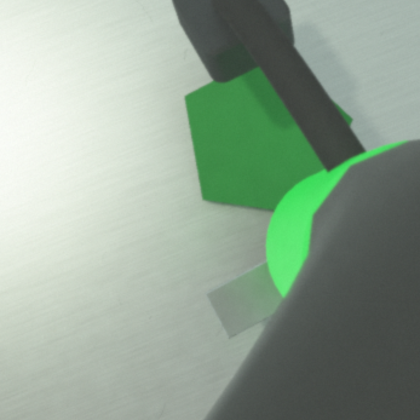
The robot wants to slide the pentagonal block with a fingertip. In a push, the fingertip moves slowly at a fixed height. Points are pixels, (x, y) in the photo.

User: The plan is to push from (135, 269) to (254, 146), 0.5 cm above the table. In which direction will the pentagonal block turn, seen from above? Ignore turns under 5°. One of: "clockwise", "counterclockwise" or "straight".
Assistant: straight
